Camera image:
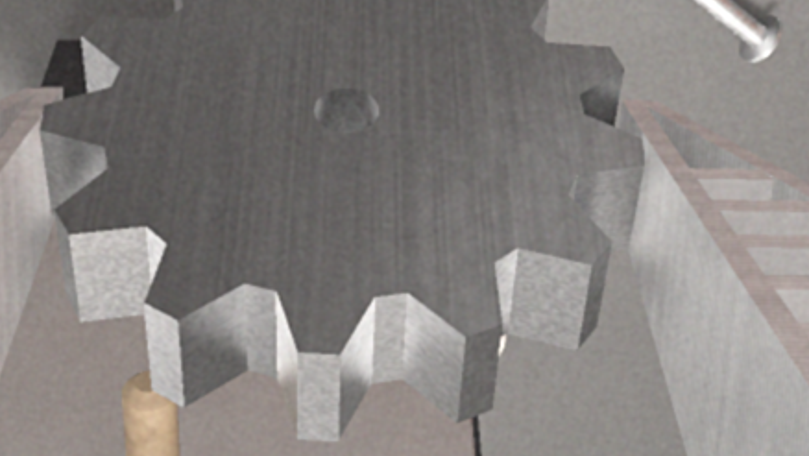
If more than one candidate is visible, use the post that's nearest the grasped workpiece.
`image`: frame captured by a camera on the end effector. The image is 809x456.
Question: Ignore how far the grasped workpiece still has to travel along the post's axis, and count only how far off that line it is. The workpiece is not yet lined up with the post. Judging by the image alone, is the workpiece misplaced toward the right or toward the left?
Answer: Toward the right

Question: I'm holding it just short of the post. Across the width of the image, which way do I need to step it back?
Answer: To the left.

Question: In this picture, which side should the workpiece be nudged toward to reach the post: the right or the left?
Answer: It should be nudged toward the left.

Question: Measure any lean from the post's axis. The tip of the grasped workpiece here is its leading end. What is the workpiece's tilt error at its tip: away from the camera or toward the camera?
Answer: The tip is off by 8° away from the camera.

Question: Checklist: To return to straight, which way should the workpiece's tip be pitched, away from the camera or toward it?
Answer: The tip should be pitched 8° toward the camera.

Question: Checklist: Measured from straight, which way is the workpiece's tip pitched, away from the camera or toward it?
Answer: The tip is pitched 8° away from the camera.
